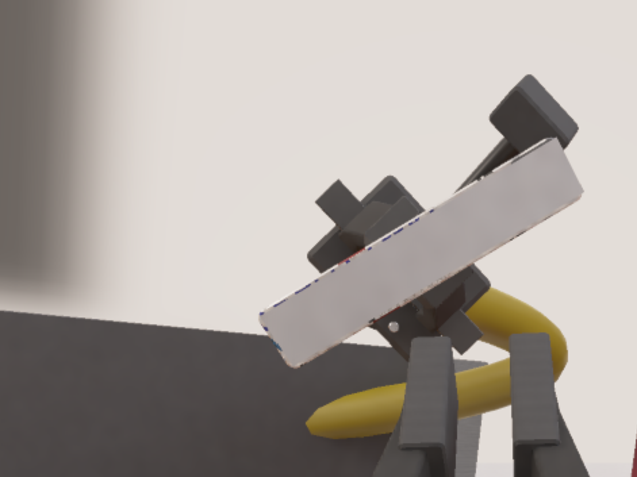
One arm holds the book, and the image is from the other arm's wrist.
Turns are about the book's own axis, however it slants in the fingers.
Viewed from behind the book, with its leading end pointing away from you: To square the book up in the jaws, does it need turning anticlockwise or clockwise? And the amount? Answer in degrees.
Clockwise, 13°
